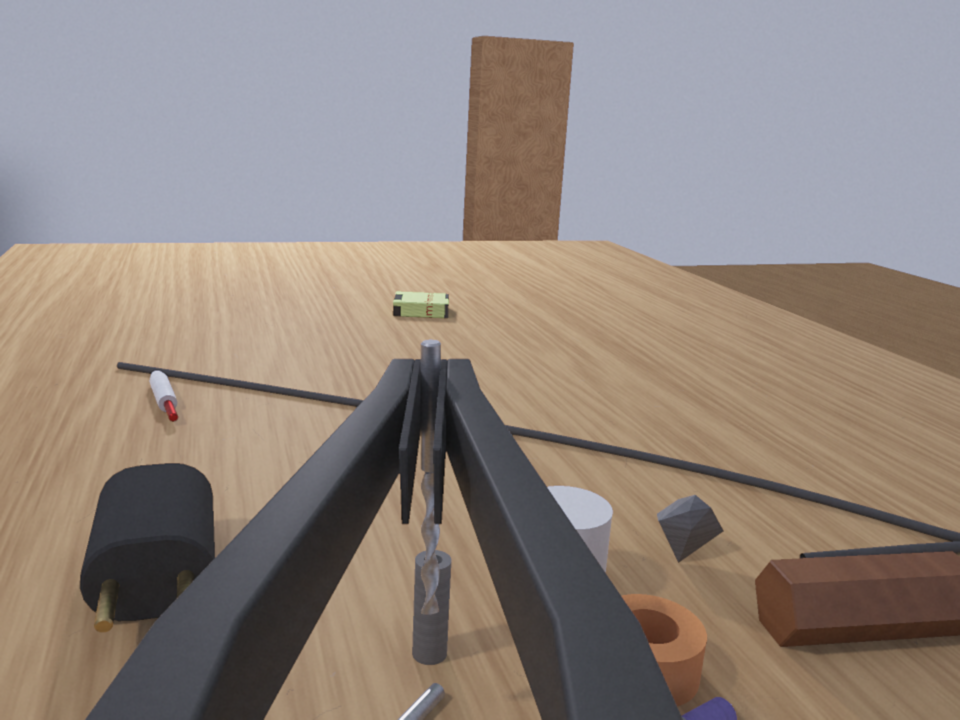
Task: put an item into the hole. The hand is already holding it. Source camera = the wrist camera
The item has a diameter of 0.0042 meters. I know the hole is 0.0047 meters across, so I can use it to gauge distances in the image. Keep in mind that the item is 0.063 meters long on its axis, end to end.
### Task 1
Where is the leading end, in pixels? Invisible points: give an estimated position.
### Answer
[430, 611]
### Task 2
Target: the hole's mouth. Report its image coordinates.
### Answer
[433, 559]
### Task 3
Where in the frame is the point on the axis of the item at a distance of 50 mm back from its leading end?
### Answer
[430, 403]
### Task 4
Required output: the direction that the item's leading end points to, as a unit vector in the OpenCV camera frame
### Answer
[-0.02, 0.96, 0.27]
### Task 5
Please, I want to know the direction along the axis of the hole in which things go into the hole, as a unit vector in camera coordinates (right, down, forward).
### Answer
[-0.05, 0.95, 0.30]
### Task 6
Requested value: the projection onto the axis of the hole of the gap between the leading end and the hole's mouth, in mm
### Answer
1.3 mm
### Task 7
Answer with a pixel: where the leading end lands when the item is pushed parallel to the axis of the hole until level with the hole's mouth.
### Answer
[429, 616]
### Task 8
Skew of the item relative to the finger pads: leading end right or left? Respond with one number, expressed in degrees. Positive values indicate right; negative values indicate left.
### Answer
-1
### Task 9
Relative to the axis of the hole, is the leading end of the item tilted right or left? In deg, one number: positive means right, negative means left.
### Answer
2
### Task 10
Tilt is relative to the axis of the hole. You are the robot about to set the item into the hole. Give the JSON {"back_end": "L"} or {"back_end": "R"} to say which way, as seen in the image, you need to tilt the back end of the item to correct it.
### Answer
{"back_end": "R"}
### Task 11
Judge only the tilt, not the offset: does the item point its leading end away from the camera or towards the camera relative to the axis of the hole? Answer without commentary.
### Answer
towards
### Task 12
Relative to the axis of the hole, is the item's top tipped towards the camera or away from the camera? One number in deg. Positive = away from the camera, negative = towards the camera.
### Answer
2
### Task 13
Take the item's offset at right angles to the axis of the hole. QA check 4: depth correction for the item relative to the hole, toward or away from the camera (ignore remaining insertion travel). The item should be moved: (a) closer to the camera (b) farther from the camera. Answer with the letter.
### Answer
b
